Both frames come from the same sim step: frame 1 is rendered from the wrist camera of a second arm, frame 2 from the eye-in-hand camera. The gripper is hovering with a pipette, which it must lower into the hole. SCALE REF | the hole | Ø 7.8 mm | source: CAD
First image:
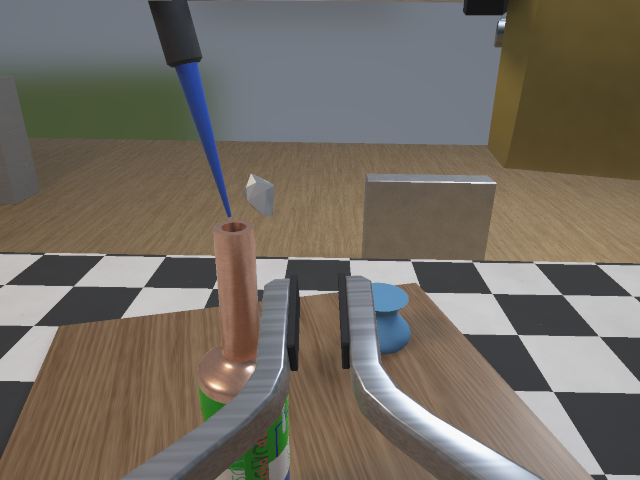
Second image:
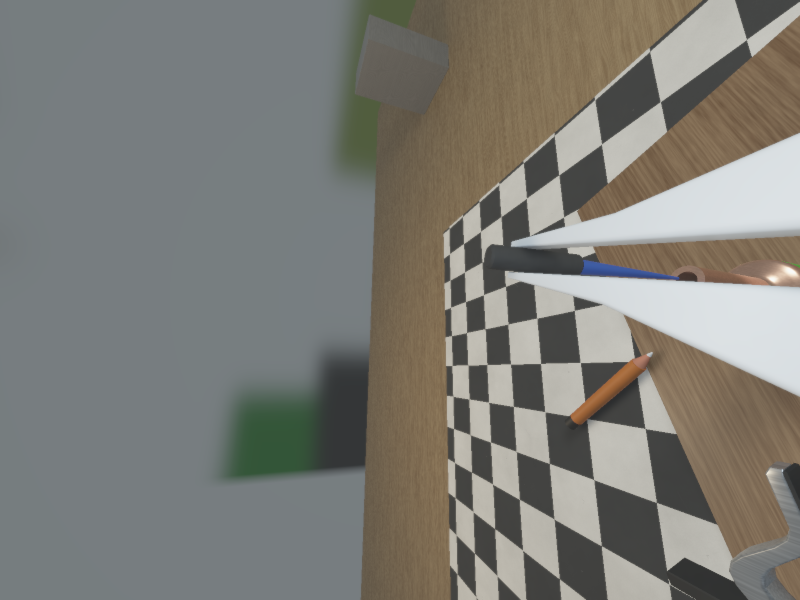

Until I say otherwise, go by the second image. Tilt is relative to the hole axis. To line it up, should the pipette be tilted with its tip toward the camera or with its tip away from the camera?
Tilt it 13° with its tip away from the camera.
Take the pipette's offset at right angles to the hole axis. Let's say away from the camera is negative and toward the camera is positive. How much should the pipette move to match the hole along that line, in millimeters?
+1.5 mm
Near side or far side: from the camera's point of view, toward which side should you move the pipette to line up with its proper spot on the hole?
Near side
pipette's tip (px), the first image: [229, 216]
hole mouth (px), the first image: [233, 227]
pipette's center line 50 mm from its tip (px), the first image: [181, 49]
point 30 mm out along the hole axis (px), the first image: [227, 131]
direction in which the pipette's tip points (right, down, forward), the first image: [0.21, 0.92, 0.32]
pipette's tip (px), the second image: [677, 278]
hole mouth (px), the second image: [686, 280]
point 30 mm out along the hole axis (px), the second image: [637, 272]
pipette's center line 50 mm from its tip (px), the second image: [568, 265]
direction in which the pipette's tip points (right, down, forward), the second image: [0.99, 0.10, 0.09]
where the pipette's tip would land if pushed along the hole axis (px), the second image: [682, 279]
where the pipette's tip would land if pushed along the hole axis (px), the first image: [230, 225]
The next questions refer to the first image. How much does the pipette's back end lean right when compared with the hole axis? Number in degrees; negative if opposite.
-12
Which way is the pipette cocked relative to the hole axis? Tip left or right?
right
